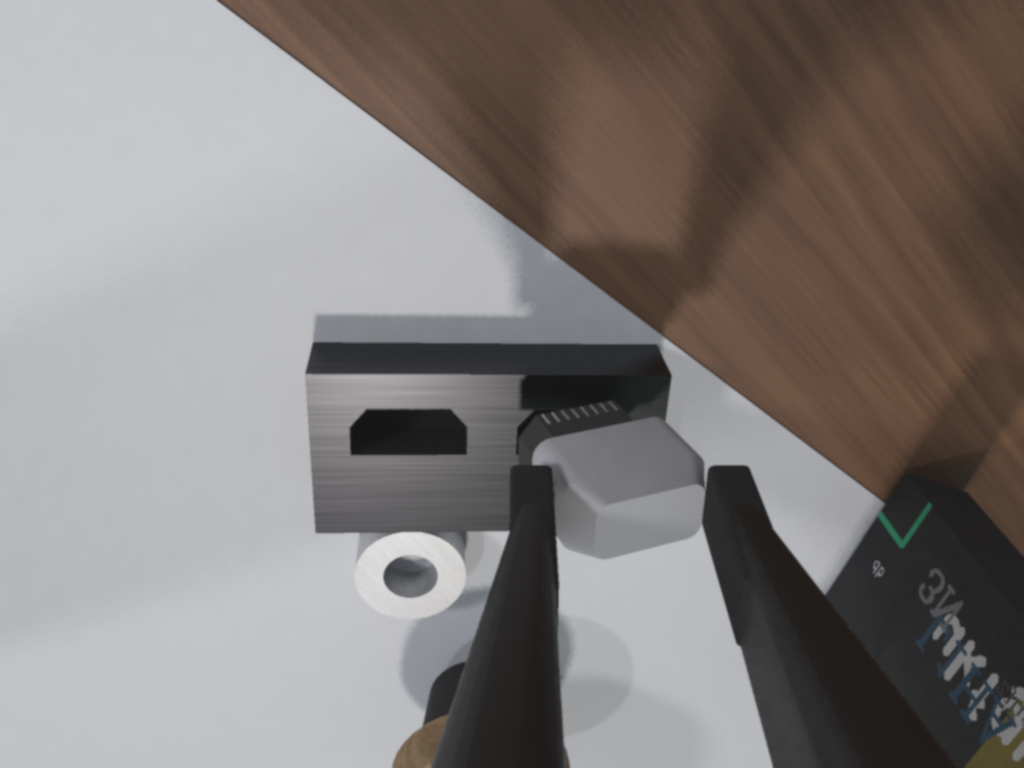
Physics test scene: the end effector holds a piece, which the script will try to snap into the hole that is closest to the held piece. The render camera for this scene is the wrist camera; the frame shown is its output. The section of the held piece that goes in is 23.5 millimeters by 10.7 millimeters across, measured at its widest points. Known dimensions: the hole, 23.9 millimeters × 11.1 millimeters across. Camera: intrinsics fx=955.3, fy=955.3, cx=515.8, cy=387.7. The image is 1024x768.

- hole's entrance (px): (574, 431)
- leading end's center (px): (574, 430)
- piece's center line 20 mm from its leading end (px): (619, 485)
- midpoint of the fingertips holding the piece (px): (627, 495)
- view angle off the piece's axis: 40°
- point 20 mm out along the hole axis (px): (588, 486)
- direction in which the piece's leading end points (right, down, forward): [-0.36, -0.46, 0.81]
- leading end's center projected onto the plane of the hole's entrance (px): (568, 407)
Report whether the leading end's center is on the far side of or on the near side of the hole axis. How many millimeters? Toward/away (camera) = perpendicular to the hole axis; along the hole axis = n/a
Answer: 6 mm to the near side
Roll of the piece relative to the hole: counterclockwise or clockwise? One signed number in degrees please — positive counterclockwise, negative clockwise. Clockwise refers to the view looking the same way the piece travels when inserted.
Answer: 3
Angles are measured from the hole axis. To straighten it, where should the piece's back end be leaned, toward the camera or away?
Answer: It should be leaned toward the camera.
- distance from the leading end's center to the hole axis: 6 mm
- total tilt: 16°
